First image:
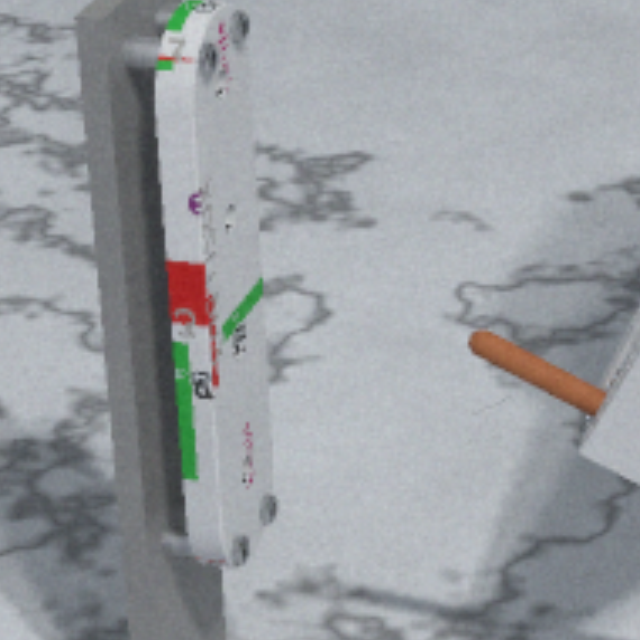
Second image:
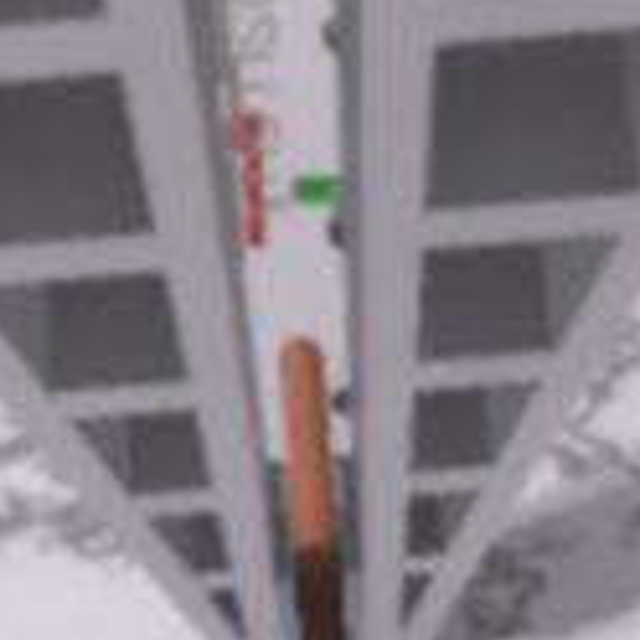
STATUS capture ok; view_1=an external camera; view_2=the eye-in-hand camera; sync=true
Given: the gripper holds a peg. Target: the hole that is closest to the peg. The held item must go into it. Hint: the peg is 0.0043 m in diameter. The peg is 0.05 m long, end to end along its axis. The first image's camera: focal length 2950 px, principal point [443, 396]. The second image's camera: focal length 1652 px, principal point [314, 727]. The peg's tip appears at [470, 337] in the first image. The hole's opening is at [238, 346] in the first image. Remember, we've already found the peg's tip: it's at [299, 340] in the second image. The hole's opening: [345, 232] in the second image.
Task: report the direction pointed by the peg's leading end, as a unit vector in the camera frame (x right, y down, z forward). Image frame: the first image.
[-0.88, -0.46, -0.14]
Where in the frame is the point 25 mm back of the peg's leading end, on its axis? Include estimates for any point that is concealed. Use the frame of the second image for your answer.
[319, 580]
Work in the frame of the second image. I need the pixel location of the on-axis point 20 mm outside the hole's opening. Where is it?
[327, 314]
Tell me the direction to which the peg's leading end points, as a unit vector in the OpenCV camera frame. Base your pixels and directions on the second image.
[-0.07, -0.94, 0.33]
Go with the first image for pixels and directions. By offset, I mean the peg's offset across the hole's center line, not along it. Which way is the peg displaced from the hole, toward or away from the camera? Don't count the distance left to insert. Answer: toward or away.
toward
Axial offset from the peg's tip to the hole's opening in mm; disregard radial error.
37.8 mm
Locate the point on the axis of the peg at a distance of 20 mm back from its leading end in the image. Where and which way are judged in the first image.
[585, 397]
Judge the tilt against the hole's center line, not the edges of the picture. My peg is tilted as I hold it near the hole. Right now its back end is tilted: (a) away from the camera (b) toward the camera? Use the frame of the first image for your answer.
a
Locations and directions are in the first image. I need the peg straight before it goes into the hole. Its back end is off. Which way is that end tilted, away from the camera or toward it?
Away from the camera.
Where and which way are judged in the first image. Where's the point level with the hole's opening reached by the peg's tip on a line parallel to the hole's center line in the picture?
[234, 311]
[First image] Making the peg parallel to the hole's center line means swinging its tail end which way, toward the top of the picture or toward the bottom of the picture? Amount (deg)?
Up, 21°
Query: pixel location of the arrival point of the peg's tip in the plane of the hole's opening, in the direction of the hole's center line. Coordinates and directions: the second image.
[339, 177]
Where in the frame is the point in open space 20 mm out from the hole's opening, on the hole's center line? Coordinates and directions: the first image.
[361, 360]
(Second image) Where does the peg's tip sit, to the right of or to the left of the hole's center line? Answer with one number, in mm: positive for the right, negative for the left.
-2.1
